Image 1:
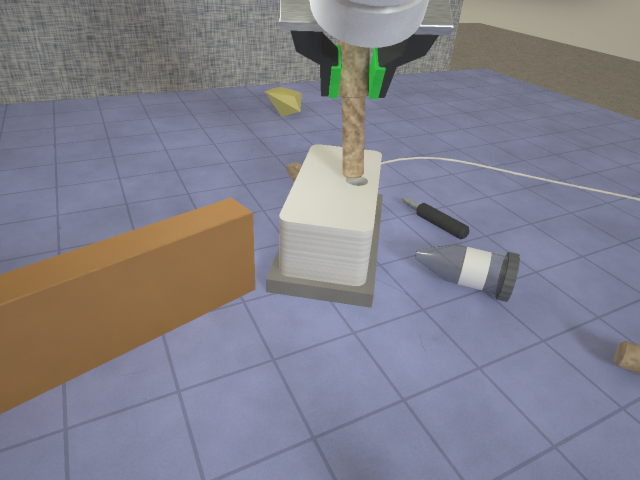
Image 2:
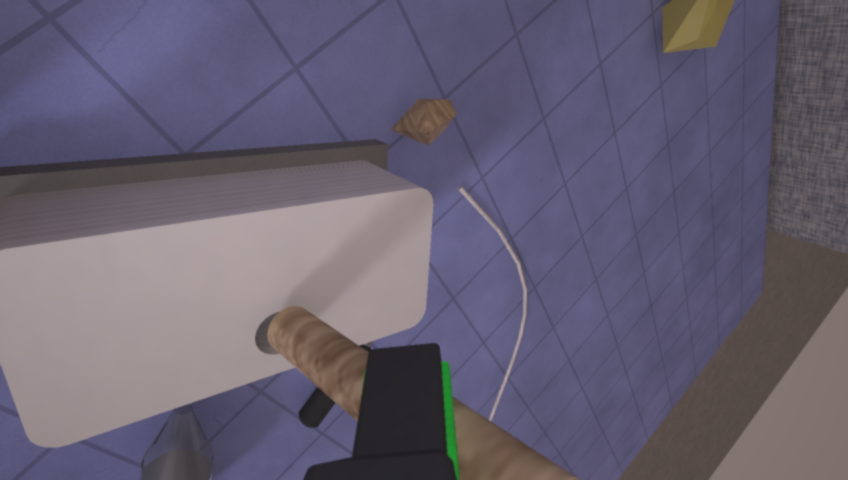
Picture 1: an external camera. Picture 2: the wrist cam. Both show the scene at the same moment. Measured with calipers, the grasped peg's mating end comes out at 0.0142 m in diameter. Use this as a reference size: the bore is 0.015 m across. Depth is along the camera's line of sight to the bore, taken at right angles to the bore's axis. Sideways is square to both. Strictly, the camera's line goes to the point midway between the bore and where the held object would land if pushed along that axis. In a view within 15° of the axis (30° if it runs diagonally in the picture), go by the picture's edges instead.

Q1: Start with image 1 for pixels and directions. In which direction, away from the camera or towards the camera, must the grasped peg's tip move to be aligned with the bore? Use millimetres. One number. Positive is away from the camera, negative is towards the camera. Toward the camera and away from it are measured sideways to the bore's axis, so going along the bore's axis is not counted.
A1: -1.9
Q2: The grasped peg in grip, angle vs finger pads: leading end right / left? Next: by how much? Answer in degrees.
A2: 3° right
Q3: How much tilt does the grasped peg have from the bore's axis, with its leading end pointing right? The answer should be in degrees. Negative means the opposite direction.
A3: 5
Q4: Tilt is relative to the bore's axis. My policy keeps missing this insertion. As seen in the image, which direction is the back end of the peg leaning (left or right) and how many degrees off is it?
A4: Left, 5 degrees
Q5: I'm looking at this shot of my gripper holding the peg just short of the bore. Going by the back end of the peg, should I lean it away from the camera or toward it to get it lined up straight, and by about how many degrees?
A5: Toward the camera, 7°
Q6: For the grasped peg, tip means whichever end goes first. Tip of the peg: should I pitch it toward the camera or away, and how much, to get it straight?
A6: Away, 7°
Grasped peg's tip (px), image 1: (353, 175)
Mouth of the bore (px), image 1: (356, 180)
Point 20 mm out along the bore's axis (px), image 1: (360, 152)
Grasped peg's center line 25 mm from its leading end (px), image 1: (353, 138)
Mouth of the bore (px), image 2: (280, 333)
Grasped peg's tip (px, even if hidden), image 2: (288, 326)
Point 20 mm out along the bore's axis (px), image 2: (305, 369)
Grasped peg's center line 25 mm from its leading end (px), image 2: (332, 361)
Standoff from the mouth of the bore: 2.4 mm
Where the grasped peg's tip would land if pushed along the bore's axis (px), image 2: (285, 323)
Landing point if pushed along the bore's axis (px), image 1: (352, 178)
